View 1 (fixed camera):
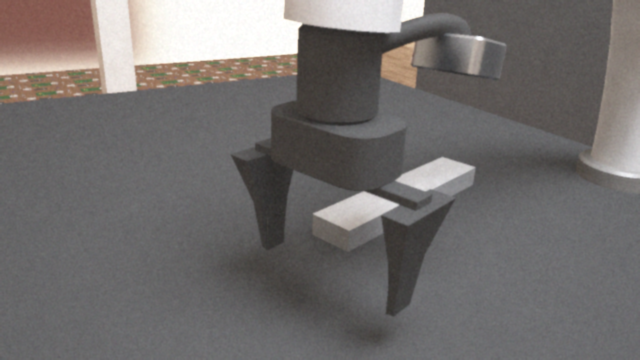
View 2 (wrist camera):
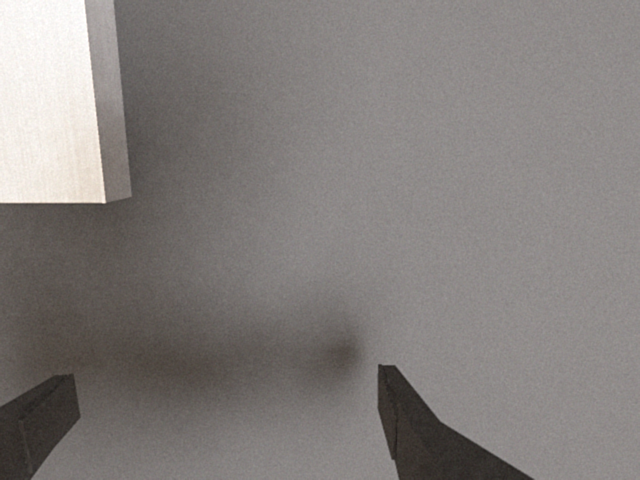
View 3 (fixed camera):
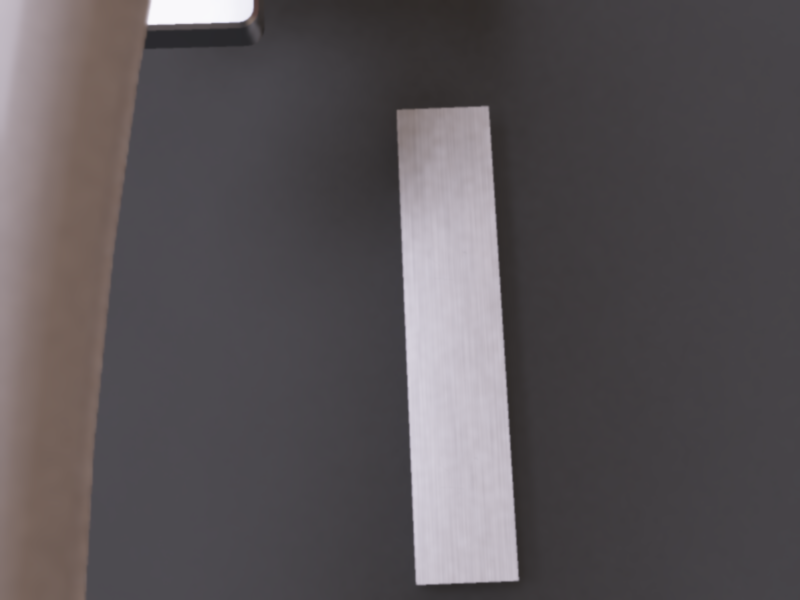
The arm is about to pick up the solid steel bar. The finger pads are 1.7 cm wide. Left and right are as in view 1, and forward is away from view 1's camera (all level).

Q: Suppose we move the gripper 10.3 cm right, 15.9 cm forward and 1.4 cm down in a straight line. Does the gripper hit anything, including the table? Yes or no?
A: Yes
